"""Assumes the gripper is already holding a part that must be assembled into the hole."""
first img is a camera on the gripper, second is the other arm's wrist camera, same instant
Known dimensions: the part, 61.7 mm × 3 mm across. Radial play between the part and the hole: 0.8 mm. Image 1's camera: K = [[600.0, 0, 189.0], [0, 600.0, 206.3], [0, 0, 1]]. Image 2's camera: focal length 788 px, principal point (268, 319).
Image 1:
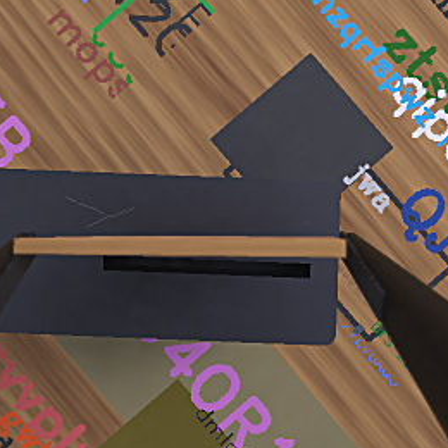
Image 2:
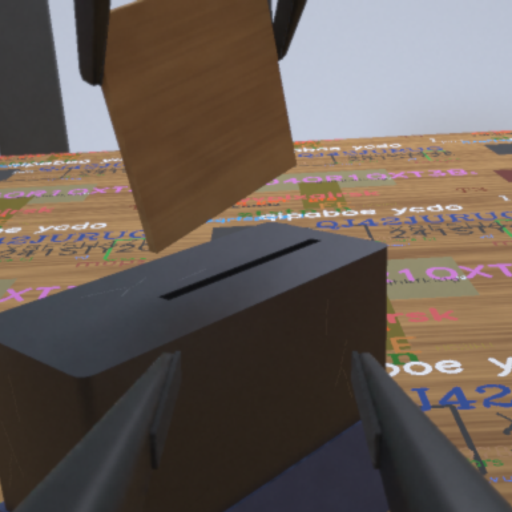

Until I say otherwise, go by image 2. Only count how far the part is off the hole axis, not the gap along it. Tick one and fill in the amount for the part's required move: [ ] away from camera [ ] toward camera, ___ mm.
Toward camera, 7.9 mm
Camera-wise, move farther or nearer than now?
Nearer
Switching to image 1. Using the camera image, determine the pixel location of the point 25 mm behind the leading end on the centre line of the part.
(203, 243)
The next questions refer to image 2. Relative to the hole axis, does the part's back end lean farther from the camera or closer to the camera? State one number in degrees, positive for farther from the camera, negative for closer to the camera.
-8
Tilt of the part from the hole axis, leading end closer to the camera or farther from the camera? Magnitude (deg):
8° farther
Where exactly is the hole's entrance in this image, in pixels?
(247, 266)
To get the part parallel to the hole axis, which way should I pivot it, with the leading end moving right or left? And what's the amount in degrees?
9° left
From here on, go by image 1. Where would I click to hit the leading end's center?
(219, 241)
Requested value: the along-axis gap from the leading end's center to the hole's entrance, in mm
16.2
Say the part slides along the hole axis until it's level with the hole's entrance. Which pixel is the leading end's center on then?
(216, 239)
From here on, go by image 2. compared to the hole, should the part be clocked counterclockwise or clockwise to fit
clockwise
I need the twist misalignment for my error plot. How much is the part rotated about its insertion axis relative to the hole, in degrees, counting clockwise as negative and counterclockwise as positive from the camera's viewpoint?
2°
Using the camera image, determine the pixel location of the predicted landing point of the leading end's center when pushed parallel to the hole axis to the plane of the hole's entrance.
(233, 258)
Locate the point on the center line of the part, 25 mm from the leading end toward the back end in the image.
(209, 120)
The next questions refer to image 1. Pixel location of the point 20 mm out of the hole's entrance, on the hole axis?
(208, 272)
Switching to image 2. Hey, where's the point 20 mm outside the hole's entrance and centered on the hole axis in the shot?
(242, 197)
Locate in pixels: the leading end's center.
(229, 205)
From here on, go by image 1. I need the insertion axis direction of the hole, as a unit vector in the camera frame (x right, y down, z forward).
[0.00, 0.02, 1.00]
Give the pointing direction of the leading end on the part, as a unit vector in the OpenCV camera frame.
[0.20, 0.04, 0.98]
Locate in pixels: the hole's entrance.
(206, 266)
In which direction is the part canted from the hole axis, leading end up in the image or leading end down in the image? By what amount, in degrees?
1° down
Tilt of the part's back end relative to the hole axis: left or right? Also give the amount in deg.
11° left
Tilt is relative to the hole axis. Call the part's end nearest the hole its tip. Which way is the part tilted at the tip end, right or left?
Right
